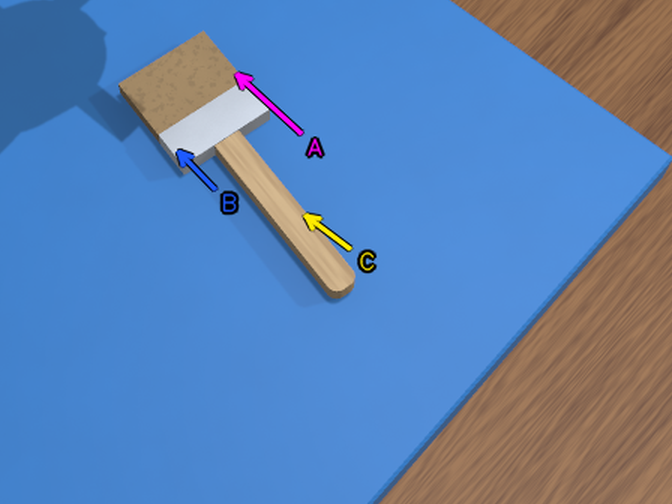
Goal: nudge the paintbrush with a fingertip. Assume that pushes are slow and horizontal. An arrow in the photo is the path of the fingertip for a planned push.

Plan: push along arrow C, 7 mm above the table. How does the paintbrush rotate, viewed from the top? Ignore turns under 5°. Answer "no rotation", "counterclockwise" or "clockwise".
no rotation
